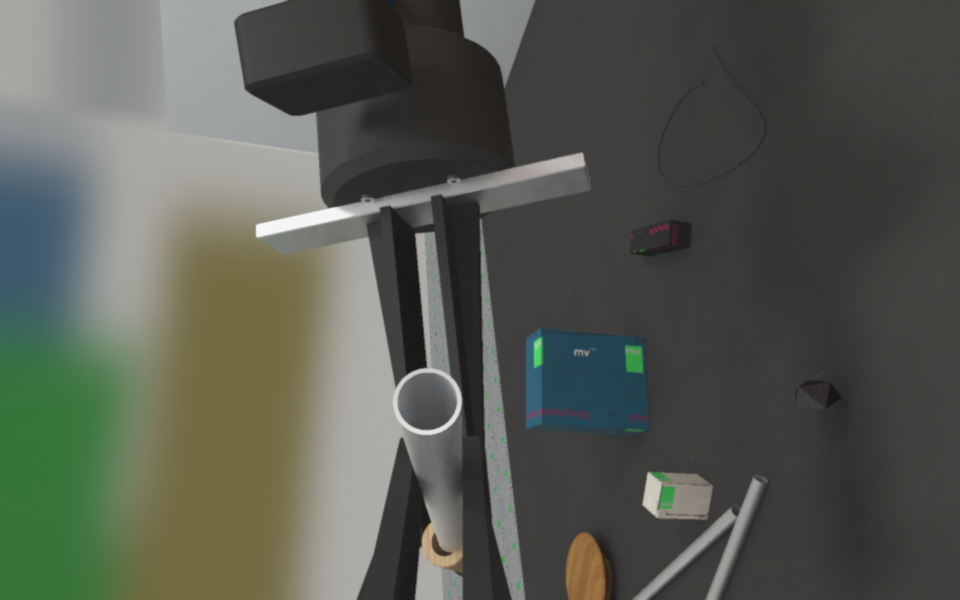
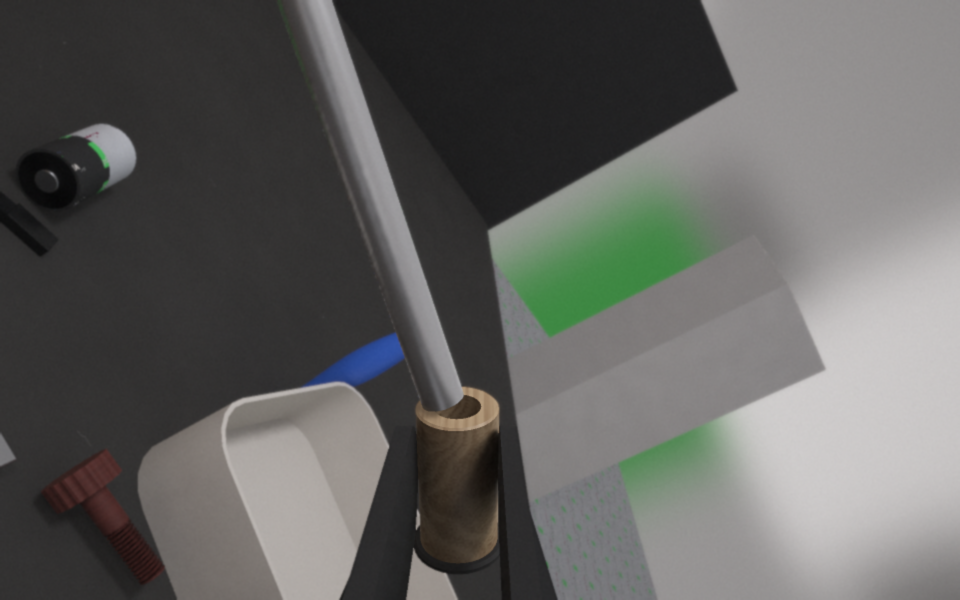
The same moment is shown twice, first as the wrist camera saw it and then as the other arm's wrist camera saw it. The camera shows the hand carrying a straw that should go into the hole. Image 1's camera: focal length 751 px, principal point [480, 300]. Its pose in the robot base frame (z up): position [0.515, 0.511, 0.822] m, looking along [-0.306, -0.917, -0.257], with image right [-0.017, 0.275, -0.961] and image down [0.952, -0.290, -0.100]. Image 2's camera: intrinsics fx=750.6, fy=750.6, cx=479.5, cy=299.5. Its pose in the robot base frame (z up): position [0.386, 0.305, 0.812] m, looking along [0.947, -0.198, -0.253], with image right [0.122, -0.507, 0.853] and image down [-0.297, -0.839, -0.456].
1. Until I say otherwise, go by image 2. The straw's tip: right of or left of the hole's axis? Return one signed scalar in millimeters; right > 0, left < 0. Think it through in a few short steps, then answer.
Tip at [442, 399], hole at [457, 406]
Gap along the axis ≈ 1.7 mm
Pushed straight in, it lands at [443, 407]
Its miss has a component of 14.2 px left
Scale that way ≈ 5.24 px/mm
Offset = 14.2 / 5.24 = 2.7 mm
So: -2.7
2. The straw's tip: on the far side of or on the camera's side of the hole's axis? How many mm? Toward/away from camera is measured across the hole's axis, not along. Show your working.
Image 2: tip at [442, 399], hole at [457, 406]
Image 1: tip at [450, 538], hole at [444, 541]
Let g be the gap along the axis, d the offset away from image 2's camera, and s the offset to the right in image 2
s ≈ -2.7 mm
In image 2 it looks 1.3 mm out along the axis: 0.86 g + 0.51 d + 0.01 s = 1.3
In image 1 it looks -1.4 mm across the axis (down is positive): 0.9 d + 0.43 s = -1.4
Solving: g = 1.7 mm, d = -0.3 mm
So: Camera's side, 0.3 mm
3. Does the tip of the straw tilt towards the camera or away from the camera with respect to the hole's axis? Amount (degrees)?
Towards, 3°
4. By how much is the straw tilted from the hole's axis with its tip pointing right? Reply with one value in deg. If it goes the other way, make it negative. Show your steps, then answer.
Tip at [442, 399]
50 mm back along its center line: [354, 145]
If it were straight, that would be at [437, 134]
The difference has a component of 84.1 px left
At about 6.06 px/mm, that's 84.1 / 6.06 = 13.9 mm
Its rear end leans asin(13.9 / 50) = 16° that way, so its tip points right
So: 16
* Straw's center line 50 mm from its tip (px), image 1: [447, 519]
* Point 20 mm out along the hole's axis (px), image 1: [424, 534]
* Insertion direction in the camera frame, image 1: [0.26, 0.39, 0.88]
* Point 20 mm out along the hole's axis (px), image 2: [455, 310]
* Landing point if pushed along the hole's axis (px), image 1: [452, 539]
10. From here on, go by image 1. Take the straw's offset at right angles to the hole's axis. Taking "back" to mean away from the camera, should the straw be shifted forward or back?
back
